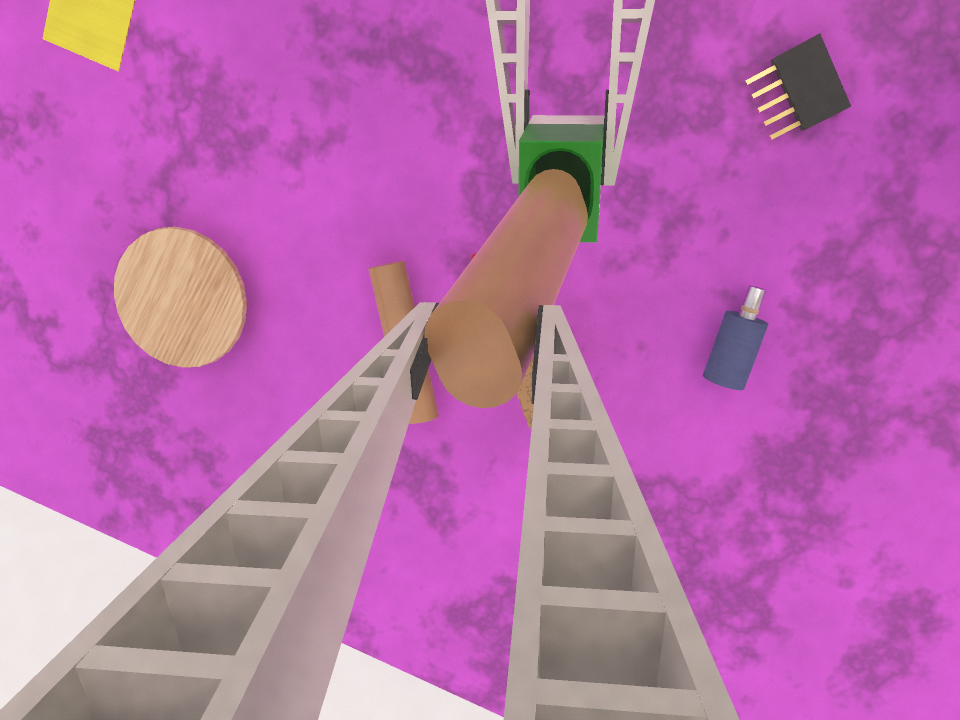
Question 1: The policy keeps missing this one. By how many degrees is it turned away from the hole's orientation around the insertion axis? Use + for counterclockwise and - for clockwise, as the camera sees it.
21°

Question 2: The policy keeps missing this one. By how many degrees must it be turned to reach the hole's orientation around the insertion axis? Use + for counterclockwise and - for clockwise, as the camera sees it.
-21°

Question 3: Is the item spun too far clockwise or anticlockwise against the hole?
anticlockwise

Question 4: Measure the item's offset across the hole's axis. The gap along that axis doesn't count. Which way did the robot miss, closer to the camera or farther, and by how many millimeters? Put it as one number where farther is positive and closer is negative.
+3.8 mm

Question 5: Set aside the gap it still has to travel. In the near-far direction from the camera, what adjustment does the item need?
Move it nearer the camera.

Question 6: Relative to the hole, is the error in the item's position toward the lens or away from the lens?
Away from the lens

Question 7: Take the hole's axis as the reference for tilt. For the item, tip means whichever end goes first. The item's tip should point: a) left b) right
a

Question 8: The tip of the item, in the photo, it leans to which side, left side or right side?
right

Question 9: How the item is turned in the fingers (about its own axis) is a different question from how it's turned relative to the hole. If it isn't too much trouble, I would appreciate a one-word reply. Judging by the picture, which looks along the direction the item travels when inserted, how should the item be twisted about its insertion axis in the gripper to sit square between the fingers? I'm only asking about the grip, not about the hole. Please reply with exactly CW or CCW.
CW

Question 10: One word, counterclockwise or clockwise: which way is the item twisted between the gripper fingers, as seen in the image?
counterclockwise

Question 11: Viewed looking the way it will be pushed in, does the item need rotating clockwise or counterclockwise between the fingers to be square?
clockwise
